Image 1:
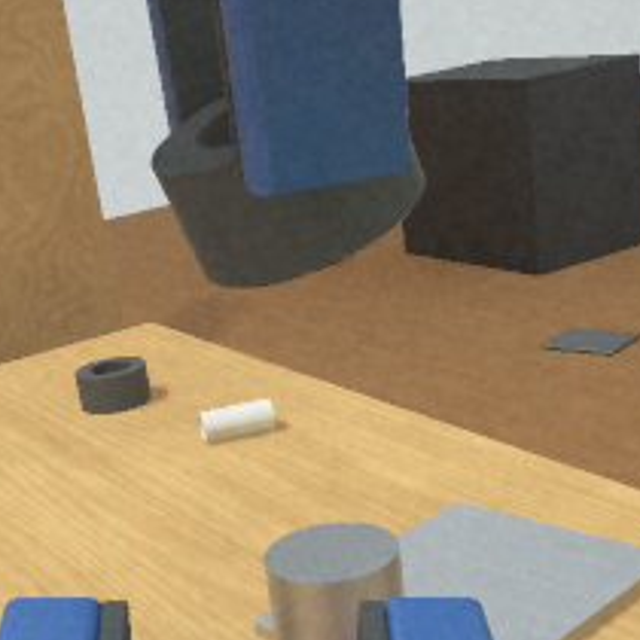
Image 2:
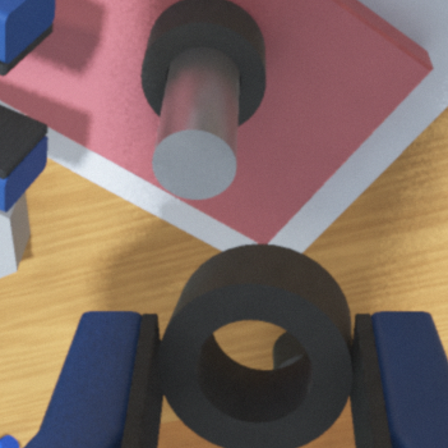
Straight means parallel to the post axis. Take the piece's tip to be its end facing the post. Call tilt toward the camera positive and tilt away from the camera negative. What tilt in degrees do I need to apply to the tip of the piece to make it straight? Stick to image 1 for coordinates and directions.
+10.4°

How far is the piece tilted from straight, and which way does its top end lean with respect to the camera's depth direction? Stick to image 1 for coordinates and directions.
10.4 degrees, top end toward the camera

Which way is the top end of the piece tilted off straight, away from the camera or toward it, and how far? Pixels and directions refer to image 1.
Toward the camera, 10.4 degrees

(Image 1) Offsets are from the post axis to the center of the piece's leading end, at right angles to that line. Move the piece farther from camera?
No

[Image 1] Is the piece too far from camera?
Yes

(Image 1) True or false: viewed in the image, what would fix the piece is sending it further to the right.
False

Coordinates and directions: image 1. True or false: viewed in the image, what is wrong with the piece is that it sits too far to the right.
True

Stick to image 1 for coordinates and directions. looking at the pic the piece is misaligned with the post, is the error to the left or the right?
to the right

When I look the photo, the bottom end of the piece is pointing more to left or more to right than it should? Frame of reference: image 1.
right
